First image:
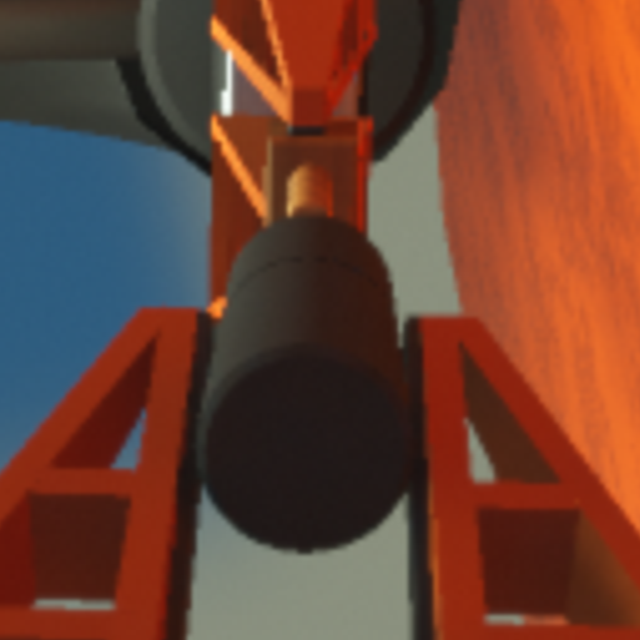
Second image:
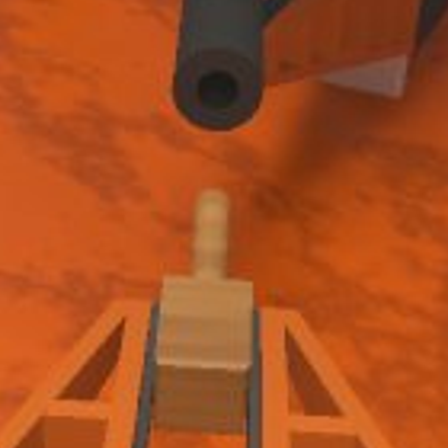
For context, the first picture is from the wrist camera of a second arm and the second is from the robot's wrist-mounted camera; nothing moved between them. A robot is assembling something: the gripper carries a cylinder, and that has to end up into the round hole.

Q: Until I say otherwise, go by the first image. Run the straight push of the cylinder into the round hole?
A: Yes. It's lined up and straight, so push it straight in.
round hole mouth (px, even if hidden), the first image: (310, 295)
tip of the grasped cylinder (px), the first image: (309, 225)
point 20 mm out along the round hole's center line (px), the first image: (311, 249)
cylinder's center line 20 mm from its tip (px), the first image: (310, 191)
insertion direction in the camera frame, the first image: [-0.03, 0.29, -0.96]
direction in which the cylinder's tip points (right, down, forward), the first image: [-0.03, 0.29, -0.96]
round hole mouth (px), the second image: (217, 90)
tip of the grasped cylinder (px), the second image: (213, 204)
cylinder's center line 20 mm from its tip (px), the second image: (207, 291)
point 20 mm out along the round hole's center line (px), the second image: (213, 155)
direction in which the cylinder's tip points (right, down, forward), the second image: [0.07, -0.63, 0.77]
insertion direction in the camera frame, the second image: [0.07, -0.63, 0.77]
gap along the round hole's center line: 34 mm
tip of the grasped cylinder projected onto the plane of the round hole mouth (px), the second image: (220, 89)
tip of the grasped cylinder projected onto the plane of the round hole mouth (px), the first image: (306, 300)
